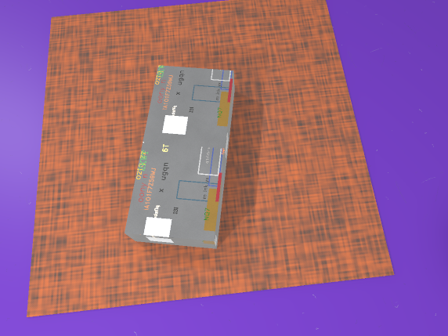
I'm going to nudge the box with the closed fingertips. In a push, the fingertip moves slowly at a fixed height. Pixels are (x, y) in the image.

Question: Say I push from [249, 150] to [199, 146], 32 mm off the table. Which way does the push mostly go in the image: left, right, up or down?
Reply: left

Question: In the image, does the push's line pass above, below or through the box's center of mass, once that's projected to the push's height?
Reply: Through it

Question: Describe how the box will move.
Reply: It slides along with almost no turn.
